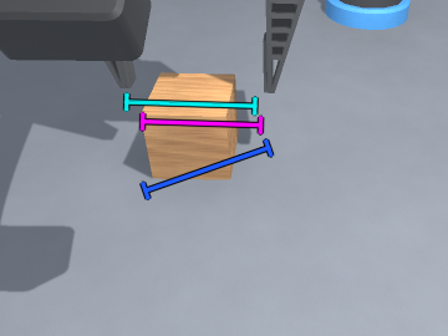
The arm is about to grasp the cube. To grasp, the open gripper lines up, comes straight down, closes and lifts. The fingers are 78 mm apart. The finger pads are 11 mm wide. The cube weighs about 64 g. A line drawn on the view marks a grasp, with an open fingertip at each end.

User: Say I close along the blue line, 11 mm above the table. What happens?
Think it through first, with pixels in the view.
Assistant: Open fingertips: [145, 190] and [268, 147]
Way in: clear.
The fingers overlap it by 36 mm from their tips.
They meet a corner or a slope.
That's too steep for friction to hold.
Answer: It slips out of the fingers as they lift.
